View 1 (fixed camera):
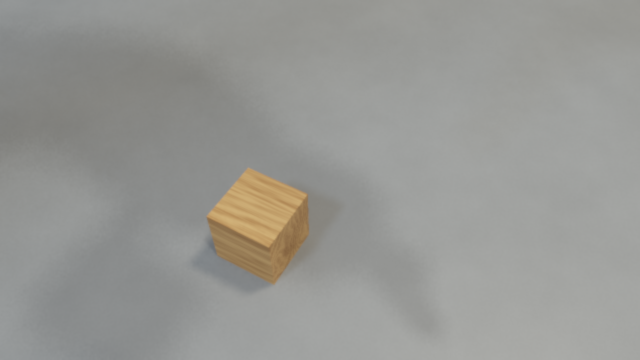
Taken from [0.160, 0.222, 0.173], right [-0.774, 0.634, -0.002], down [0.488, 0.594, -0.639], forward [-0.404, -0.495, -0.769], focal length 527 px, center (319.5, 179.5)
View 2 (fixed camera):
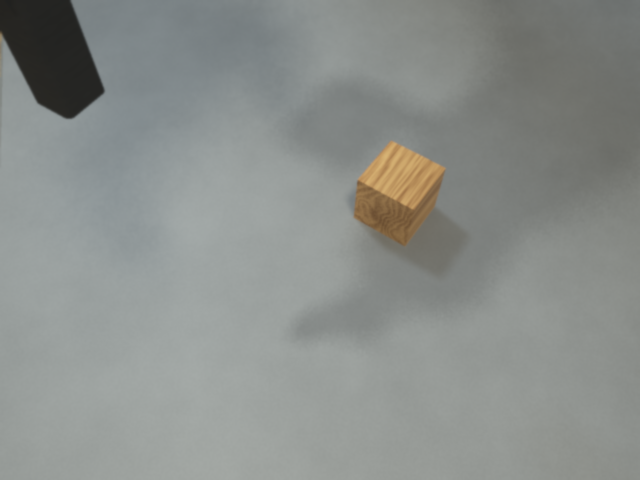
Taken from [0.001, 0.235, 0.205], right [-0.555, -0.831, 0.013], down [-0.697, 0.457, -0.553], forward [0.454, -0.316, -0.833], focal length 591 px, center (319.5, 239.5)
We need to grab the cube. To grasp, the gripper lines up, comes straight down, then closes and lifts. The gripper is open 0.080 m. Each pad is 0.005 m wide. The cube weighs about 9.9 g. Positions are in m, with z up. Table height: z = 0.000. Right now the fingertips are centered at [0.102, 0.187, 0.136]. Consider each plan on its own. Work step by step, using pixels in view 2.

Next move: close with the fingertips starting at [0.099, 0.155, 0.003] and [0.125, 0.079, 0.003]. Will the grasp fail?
Open fingertips: [344, 257] and [444, 141]
Their height above the table: 0.003 m
Way in: clear.
The fingers overlap it by 0.023 m from their tips.
Width at the pads: 0.024 m
Once gripped, the pads press on it head-on.
Weight: about 9.9 g
Center of mass: [398, 193], 0.003 m horizontally from the middle of where it's gripped
The pads can hold that.
Answer: No

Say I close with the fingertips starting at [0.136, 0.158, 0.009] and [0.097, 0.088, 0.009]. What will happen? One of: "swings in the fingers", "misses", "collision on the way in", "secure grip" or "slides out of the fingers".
Open fingertips: [287, 191] and [473, 179]
Their height above the table: 0.009 m
Way in: clear.
The fingers overlap it by 0.017 m from their tips.
They meet a corner or a slope.
That's too steep for friction to hold.
Answer: slides out of the fingers

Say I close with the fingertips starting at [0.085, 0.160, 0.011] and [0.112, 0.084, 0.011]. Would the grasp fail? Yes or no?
Open fingertips: [355, 278] and [459, 152]
Their height above the table: 0.011 m
Way in: clear.
The fingers overlap it by 0.015 m from their tips.
Width at the pads: 0.024 m
Once gripped, the pads press on it head-on.
Weight: about 9.9 g
Center of mass: [398, 193], 0.008 m horizontally from the middle of where it's gripped
The pads can hold that.
Answer: No

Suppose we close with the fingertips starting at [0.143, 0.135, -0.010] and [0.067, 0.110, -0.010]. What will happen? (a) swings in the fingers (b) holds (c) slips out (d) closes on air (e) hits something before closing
Open fingertips: [322, 185] and [472, 277]
Their height above the table: -0.010 m
Way in: a finger hits the table at [499, 271].
Answer: e
